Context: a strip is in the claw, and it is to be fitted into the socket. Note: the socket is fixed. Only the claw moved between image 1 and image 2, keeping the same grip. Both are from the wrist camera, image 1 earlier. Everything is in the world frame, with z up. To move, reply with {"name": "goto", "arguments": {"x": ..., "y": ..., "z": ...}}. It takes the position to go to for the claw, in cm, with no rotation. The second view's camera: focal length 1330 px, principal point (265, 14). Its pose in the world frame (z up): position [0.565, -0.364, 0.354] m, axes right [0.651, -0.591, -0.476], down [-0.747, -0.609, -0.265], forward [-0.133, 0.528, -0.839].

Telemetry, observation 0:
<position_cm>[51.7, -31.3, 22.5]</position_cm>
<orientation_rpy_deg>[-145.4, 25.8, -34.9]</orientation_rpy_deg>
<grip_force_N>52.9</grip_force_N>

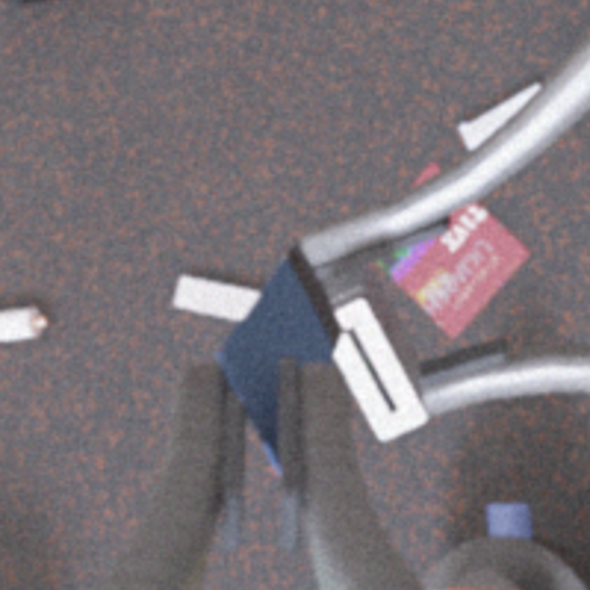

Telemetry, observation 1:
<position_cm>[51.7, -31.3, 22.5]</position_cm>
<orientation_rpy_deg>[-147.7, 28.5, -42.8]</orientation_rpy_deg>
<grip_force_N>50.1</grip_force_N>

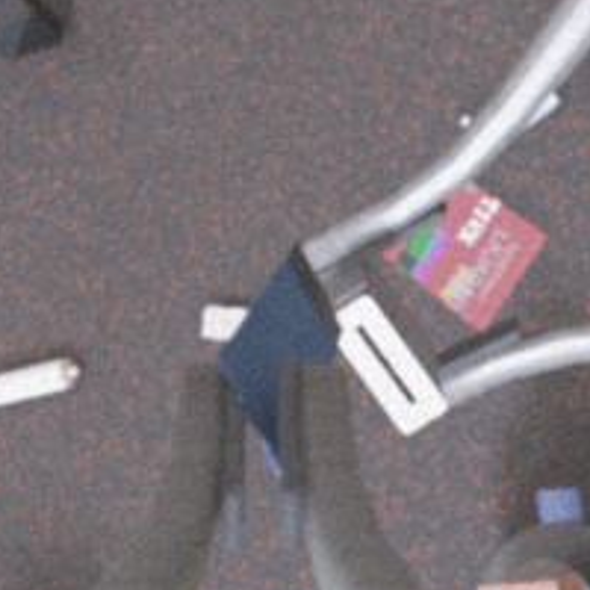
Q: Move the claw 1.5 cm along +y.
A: {"name": "goto", "arguments": {"x": 51.7, "y": -29.8, "z": 22.5}}
